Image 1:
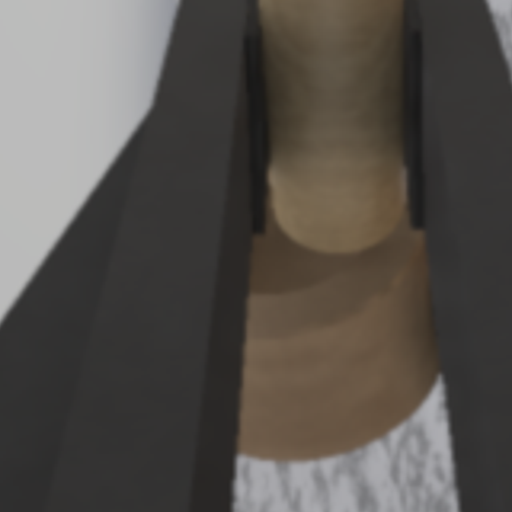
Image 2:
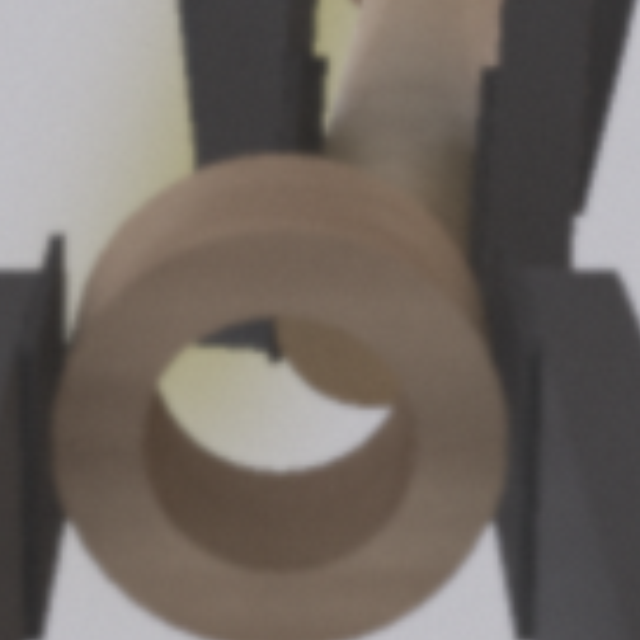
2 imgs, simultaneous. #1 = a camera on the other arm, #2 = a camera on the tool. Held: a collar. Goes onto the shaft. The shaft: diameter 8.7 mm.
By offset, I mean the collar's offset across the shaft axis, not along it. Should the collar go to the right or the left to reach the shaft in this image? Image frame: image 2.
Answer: The right
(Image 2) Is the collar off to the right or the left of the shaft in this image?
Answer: The left
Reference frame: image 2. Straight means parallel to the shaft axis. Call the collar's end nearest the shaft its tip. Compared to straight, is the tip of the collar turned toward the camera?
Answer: No
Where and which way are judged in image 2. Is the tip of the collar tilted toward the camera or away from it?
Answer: away
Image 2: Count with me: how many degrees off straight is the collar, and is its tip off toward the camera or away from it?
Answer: 10.9 degrees, away from the camera.
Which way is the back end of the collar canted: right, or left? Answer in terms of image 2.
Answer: It's canted right.
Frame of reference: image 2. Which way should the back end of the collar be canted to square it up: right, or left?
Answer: It should be canted left.
